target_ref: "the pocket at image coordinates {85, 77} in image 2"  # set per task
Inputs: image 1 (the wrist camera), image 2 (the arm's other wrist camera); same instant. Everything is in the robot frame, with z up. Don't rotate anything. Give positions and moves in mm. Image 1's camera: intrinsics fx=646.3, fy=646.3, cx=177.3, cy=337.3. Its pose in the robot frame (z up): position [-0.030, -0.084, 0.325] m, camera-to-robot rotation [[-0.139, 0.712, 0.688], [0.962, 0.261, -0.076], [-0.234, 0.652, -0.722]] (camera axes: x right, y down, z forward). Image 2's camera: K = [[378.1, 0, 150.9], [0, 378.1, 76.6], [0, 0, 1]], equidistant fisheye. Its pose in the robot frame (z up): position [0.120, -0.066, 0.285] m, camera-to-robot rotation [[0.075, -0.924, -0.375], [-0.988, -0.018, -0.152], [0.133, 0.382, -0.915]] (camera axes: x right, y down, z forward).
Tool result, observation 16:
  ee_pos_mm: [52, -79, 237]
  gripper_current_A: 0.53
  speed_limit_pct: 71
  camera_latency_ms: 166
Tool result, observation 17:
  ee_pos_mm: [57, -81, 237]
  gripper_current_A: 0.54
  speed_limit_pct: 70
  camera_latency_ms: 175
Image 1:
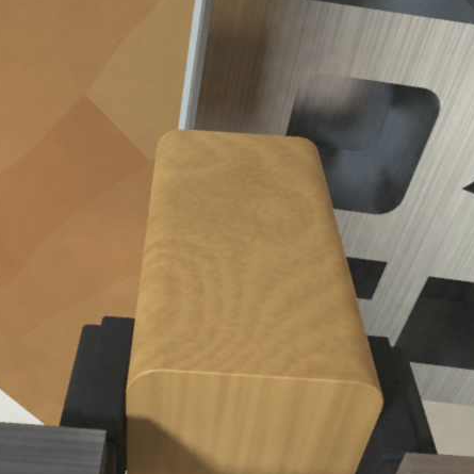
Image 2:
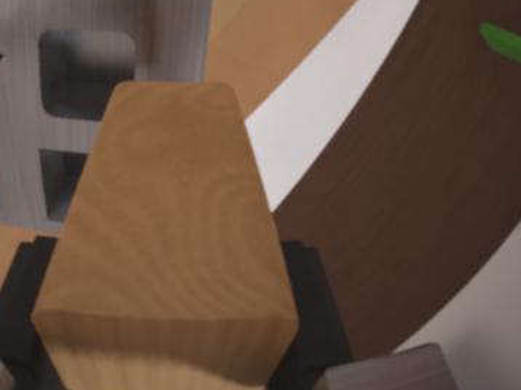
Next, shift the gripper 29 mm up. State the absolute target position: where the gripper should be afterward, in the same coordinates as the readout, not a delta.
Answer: [57, -81, 266]
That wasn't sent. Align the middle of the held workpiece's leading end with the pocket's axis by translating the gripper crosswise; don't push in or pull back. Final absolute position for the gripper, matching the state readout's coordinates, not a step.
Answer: [57, -44, 230]
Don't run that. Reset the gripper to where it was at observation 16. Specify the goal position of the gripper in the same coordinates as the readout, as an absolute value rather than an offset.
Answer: [52, -79, 237]
